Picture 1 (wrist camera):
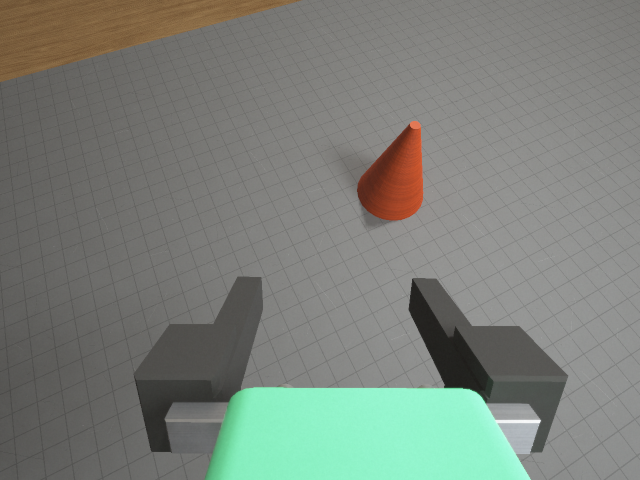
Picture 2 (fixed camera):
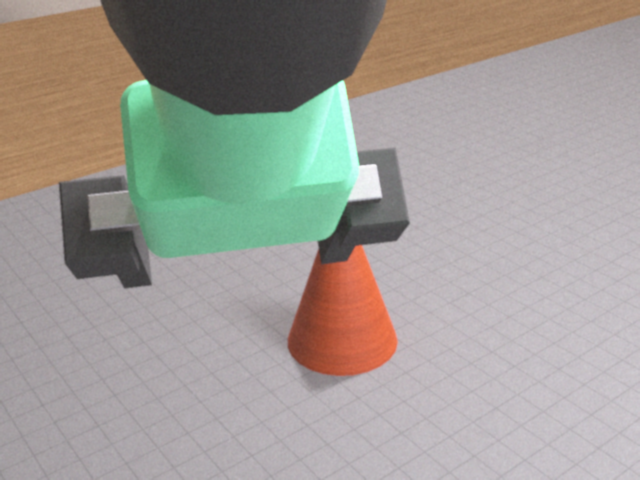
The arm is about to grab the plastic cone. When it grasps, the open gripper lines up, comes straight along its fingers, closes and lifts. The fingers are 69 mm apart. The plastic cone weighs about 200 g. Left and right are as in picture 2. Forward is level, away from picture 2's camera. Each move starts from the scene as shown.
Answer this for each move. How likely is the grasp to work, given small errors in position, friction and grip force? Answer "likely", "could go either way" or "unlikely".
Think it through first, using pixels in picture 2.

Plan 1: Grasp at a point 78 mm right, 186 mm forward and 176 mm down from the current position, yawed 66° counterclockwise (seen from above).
Open fingertips: (378, 360) and (394, 304)
Their height above the table: 13 mm
Way in: clear.
The fingers overlap it by 8 mm from their tips.
They meet a corner or a slope.
That's too steep for friction to hold.
Answer: unlikely

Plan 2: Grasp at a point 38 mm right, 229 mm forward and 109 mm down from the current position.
Open fingertips: (282, 228) and (375, 218)
Their height above the table: 80 mm
Way in: clear.
The fingers overlap it by 50 mm from their tips.
Width at the pads: 16 mm
Once gripped, the pads press on it about 20° from head-on.
Weight: about 200 g
Center of mass: (341, 305)
The pads can hold that.
Answer: likely

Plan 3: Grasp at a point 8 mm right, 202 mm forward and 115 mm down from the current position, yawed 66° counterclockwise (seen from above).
Open fingertips: (272, 275) and (298, 226)
Their height above the table: 74 mm
Way in: clear.
The fingers overlap it by 57 mm from their tips.
Width at the pads: 18 mm
Once gripped, the pads press on it about 20° from head-on.
Weight: about 200 g
Center of mass: (341, 305)
The pads can hold that.
Answer: likely

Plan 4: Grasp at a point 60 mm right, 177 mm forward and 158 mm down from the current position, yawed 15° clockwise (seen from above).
Open fingertips: (312, 317) and (411, 319)
Their height above the table: 32 mm
Way in: a finger hits the plastic cone at (311, 303).
Answer: unlikely

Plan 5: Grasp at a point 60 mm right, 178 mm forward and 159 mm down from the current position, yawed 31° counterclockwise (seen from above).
Open fingertips: (326, 339) and (396, 299)
Their height above the table: 31 mm
Way in: clear.
The fingers overlap it by 14 mm from their tips.
They meet a corner or a slope.
That's too steep for friction to hold.
Answer: unlikely

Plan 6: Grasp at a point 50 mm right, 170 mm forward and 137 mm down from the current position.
Open fingertips: (298, 306) and (397, 293)
Their height above the table: 52 mm
Way in: clear.
The fingers overlap it by 3 mm from their tips.
They only catch its edge, so the first finger pushes it aside.
Answer: unlikely

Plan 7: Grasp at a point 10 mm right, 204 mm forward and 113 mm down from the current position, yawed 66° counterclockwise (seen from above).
Open fingertips: (276, 271) and (301, 222)
Their height above the table: 77 mm
Way in: clear.
The fingers overlap it by 53 mm from their tips.
Width at the pads: 17 mm
Once gripped, the pads press on it about 20° from head-on.
Weight: about 200 g
Center of mass: (341, 305)
The pads can hold that.
Answer: likely
